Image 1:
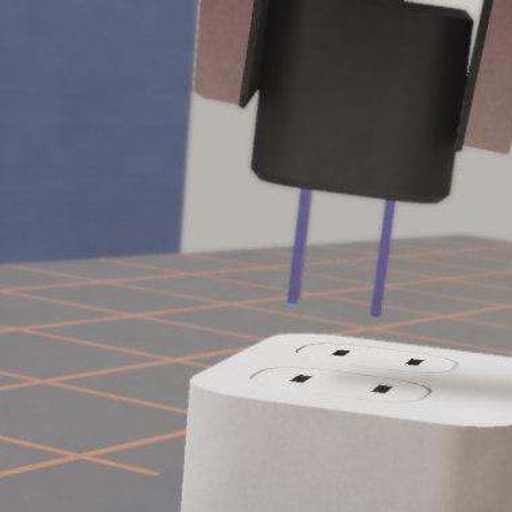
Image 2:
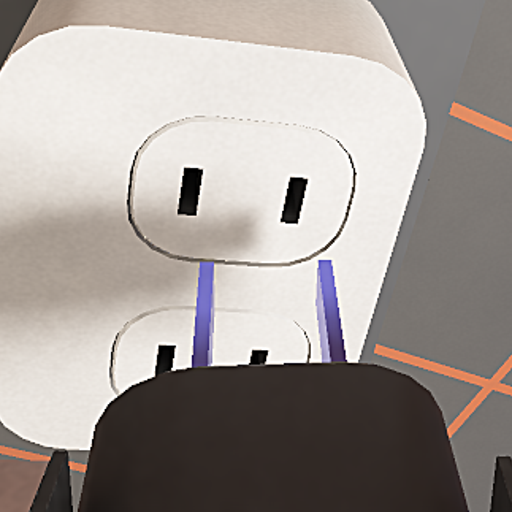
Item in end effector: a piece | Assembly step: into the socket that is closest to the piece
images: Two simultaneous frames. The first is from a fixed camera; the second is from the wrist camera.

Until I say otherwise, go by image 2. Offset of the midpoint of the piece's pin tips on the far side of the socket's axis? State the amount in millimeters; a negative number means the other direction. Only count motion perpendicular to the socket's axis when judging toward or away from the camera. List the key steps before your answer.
Image 2: tip at x=265, y=281, socket at x=242, y=196
Image 1: tip at x=334, y=308, socket at x=341, y=383
Let g be the gap along the axis, d the offset away from image 2's camera, and s the offset to the right in image 2
s ≈ 2.1 mm
In image 2 it looks 9.2 mm out along the axis: 0.62 g + 0.78 d - 0.01 s = 9.2
In image 1 it looks 11.4 mm out along the axis: 0.98 g + 0.17 d = 11.4
Solving: g = 11.1 mm, d = 3.0 mm
=> 3.0
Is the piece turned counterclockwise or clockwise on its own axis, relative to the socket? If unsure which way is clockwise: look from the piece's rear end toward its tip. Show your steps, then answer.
Across its tip, its midline runs from x=200, y=282 to x=329, y=279
Matched to the socket, that would run from x=201, y=275 to x=328, y=286
So it's rolled about 9° counterclockwise
=> counterclockwise
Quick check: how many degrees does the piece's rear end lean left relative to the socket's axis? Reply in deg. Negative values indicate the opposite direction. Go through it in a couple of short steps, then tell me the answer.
Tip at x=265, y=281
20 mm back along its center line: x=271, y=449
If it were straight, that would be at x=278, y=453
The difference has a component of 7.2 px left
At about 11.71 px/mm, that's 7.2 / 11.71 = 0.6 mm
Its rear end leans asin(0.6 / 20) = 2° that way, so its tip points right
=> 2
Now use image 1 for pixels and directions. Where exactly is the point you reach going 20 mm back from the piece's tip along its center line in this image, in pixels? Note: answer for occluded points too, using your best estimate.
x=350, y=176
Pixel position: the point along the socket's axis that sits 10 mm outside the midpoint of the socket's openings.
x=347, y=318
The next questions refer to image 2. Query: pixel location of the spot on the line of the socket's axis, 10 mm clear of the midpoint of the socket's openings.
x=245, y=254
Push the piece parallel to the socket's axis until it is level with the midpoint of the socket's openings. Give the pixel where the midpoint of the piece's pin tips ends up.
x=260, y=215
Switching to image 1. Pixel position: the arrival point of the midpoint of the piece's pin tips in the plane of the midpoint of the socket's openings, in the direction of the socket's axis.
x=328, y=379
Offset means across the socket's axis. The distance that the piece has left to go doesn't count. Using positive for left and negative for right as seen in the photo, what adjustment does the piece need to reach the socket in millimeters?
-2.1 mm
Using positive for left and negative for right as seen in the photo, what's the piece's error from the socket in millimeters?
+2.1 mm
